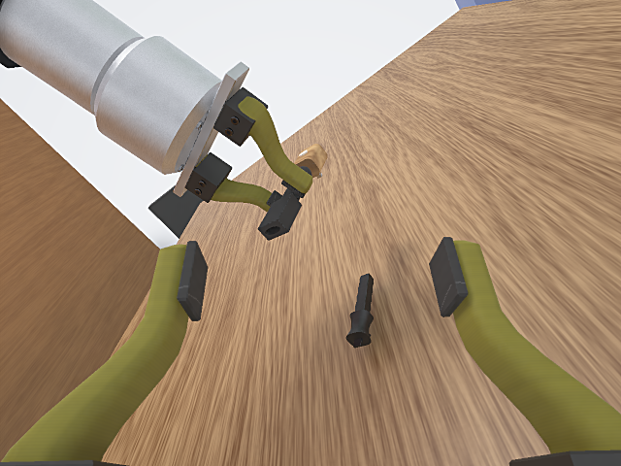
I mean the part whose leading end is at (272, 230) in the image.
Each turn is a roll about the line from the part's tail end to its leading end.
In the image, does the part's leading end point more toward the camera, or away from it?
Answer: toward

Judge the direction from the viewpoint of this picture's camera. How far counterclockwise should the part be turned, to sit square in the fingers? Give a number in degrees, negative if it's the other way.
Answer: 20

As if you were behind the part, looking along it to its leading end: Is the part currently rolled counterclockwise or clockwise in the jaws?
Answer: counterclockwise

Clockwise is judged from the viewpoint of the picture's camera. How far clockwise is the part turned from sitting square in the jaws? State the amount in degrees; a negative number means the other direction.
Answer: 20
